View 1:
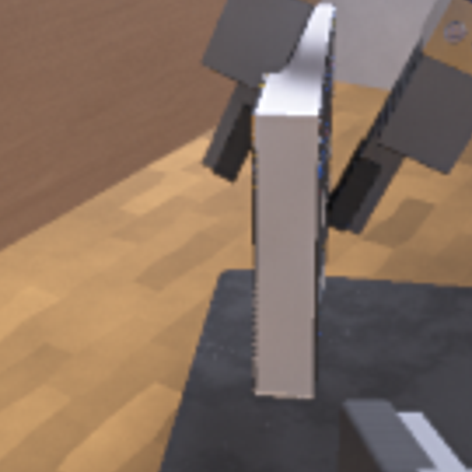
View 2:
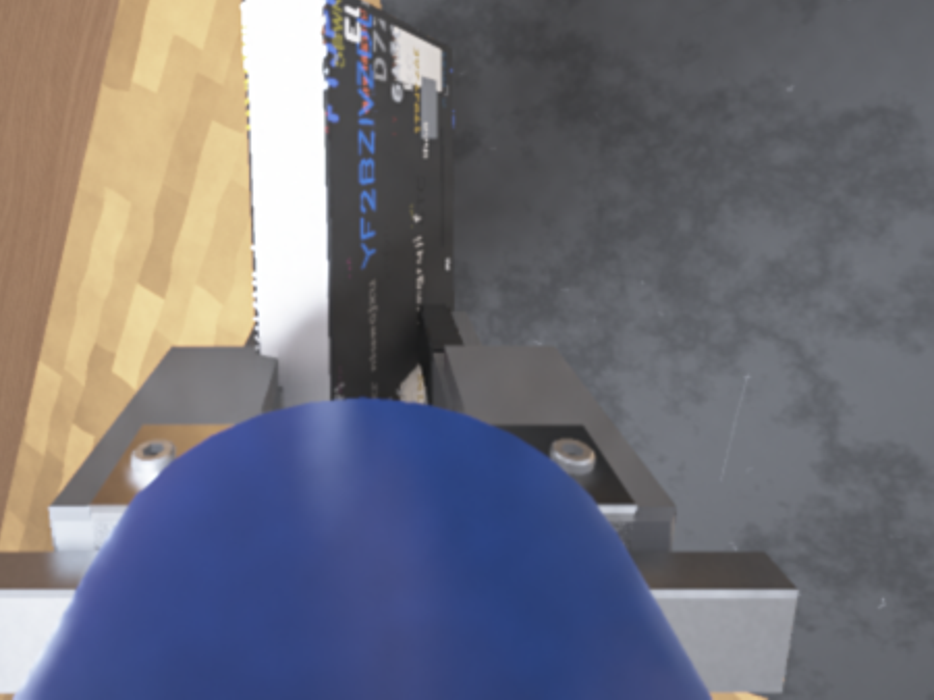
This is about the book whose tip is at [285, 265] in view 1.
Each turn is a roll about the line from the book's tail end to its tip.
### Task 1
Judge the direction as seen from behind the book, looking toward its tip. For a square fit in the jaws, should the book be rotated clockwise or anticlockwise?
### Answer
Anticlockwise
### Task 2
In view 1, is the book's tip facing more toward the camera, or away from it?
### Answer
Toward
